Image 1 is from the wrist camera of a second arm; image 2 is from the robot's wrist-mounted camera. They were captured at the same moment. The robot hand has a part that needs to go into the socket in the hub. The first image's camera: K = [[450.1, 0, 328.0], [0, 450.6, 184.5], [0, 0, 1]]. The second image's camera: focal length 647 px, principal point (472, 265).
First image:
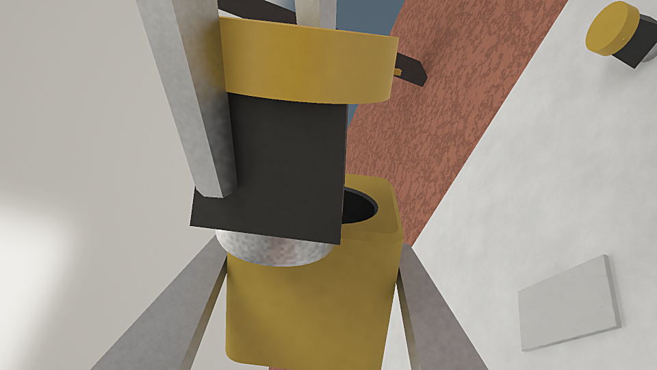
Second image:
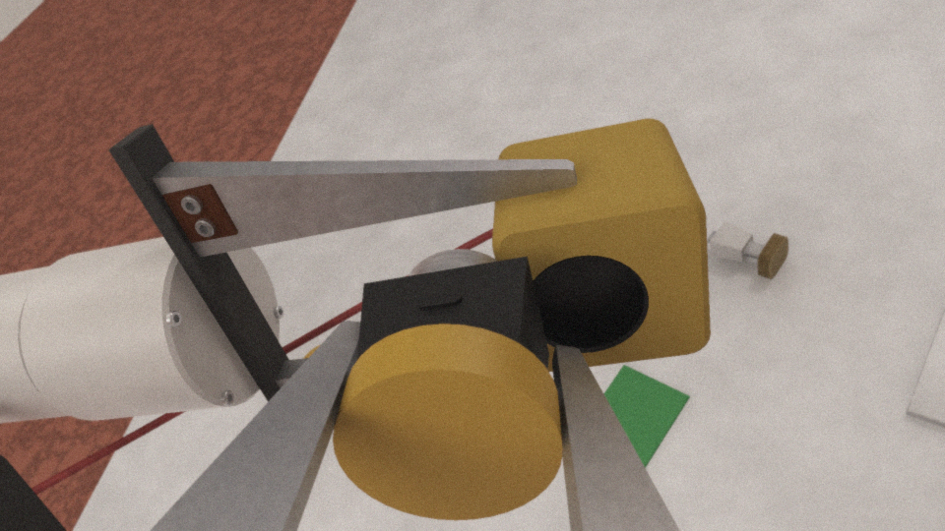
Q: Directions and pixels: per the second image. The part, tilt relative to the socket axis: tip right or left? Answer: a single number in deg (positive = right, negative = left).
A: -1

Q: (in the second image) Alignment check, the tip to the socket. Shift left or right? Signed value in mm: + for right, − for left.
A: 33.4

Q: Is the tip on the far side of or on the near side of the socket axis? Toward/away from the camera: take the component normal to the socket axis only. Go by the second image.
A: Near side

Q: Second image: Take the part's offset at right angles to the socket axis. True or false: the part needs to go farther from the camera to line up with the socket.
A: True

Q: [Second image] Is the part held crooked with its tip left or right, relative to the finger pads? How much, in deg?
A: 1° left

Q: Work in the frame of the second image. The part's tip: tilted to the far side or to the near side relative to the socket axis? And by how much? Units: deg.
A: 1° to the near side
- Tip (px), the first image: (277, 237)
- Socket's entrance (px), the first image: (327, 201)
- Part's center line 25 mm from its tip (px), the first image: (284, 144)
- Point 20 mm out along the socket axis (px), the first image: (333, 142)
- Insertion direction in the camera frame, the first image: [-0.10, 0.93, 0.35]
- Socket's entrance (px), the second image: (585, 306)
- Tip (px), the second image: (461, 294)
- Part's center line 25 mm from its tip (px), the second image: (455, 359)
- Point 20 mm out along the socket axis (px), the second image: (592, 356)
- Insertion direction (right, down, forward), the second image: [0.06, -0.57, 0.82]
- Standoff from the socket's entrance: 1.6 mm
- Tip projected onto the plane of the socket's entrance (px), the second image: (462, 291)
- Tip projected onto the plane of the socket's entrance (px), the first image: (276, 242)

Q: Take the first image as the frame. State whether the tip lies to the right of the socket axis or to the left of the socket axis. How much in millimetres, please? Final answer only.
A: 13.6 mm left

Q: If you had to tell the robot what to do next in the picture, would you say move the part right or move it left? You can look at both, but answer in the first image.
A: I'd say move it right.
